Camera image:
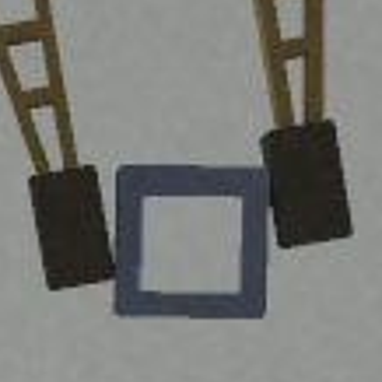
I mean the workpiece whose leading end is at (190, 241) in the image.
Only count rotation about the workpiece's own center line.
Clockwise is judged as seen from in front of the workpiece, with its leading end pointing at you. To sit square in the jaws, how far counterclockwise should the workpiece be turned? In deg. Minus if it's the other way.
11.5
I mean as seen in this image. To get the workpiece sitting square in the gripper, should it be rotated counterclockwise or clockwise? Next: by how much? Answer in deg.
11.5° counterclockwise
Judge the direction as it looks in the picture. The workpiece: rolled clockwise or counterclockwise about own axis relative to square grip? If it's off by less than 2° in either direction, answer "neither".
Clockwise
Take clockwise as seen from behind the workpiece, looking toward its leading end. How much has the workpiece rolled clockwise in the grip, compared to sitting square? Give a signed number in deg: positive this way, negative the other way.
-11.5
